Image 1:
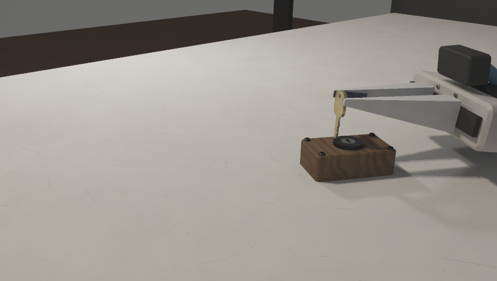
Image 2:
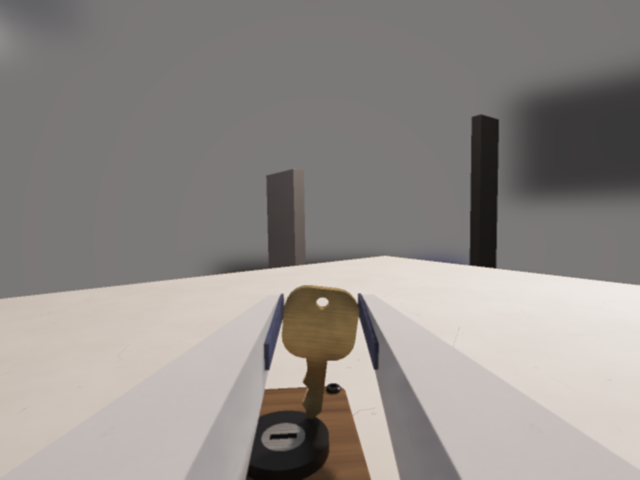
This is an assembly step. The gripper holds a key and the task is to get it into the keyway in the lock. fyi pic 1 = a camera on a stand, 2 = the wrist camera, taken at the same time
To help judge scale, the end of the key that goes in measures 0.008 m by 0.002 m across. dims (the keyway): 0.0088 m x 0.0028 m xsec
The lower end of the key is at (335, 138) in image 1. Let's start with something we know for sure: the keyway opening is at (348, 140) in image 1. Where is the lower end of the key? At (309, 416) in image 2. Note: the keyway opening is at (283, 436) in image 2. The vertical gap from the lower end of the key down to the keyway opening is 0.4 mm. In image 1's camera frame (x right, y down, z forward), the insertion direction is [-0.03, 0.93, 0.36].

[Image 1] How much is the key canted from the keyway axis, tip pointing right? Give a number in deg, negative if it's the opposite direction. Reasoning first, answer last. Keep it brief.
Tip at (335, 138)
30 mm back along its center line: (339, 108)
If it were straight, that would be at (338, 109)
The difference has a component of 1.1 px right
At about 1.03 px/mm, that's 1.1 / 1.03 = 1.1 mm
Its top leans asin(1.1 / 30) = 2° that way, so its tip points left
Final answer: -2
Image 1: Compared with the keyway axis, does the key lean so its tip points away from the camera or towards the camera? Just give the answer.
towards
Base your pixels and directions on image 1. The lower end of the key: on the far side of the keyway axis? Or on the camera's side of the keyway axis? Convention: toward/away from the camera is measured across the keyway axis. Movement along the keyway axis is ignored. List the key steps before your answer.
Image 1: tip at (335, 138), keyway at (348, 140)
Image 2: tip at (309, 416), keyway at (283, 436)
Let g be the gap along the axis, d the offset away from image 1's camera, and s the offset to the right in image 1
s ≈ -12.3 mm
In image 1 it looks 1.6 mm out along the axis: 0.94 g + 0.35 d = 1.6
In image 2 it looks 9.2 mm across the axis (right is positive): 0.87 d - 0.49 s = 9.2
Solving: g = 0.3 mm, d = 3.6 mm
Final answer: far side
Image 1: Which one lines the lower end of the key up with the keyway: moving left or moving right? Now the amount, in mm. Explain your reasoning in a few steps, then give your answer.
Tip at (335, 138), keyway at (348, 140)
Gap along the axis ≈ 0.4 mm
Pushed straight in, it lands at (335, 138)
Its miss has a component of 12.5 px left
Scale that way ≈ 1.02 px/mm
Offset = 12.5 / 1.02 = 12.3 mm
Final answer: right, 12.3 mm
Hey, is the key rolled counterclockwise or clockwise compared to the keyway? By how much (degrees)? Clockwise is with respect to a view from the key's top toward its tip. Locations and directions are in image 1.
clockwise, 4 degrees
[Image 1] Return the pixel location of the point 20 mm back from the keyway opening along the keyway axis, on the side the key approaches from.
(350, 121)
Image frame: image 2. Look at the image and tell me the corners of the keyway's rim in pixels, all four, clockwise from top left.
(270, 434), (297, 432), (297, 438), (269, 440)
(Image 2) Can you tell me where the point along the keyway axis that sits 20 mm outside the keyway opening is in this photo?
(281, 376)
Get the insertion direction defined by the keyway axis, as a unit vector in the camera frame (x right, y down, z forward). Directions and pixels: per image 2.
[0.02, 1.00, 0.07]
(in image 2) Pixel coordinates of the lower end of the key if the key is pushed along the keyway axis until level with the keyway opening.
(309, 417)
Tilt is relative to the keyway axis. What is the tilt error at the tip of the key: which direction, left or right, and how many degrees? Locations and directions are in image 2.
Left, 7°
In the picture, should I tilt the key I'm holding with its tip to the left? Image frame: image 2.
No
